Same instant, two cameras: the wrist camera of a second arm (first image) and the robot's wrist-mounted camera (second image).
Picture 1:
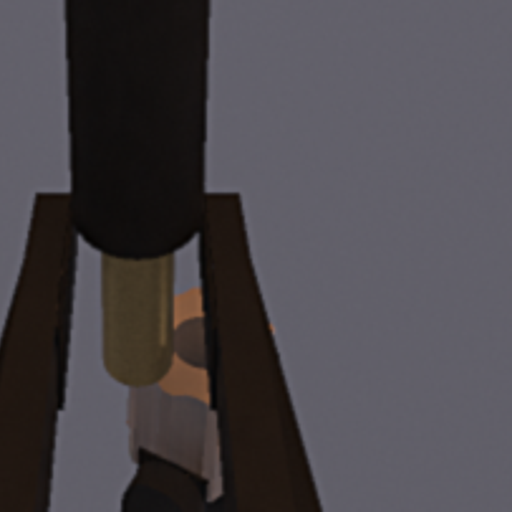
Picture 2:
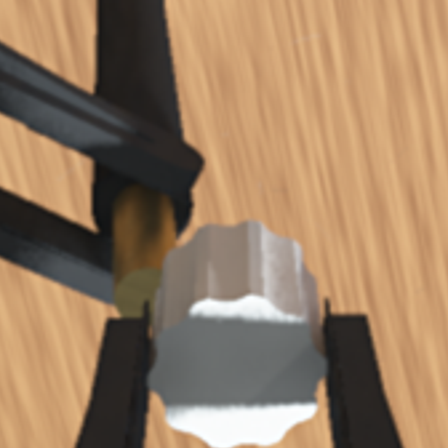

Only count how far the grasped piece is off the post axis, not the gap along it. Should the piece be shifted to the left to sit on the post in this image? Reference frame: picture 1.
Yes
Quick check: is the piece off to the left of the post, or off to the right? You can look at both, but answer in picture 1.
It's off to the right.
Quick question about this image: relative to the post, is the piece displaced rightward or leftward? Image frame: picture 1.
It's displaced rightward.
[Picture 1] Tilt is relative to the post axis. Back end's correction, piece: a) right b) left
a
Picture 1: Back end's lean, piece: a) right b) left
b
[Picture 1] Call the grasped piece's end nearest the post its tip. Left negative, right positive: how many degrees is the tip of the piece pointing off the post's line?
2°
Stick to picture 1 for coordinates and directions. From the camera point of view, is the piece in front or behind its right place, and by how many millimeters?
Behind, 7.9 mm
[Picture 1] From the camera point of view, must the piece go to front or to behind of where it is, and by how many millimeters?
To front, 7.9 mm
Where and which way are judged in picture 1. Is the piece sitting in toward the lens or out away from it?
out
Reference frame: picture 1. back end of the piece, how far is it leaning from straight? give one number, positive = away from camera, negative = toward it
-5°
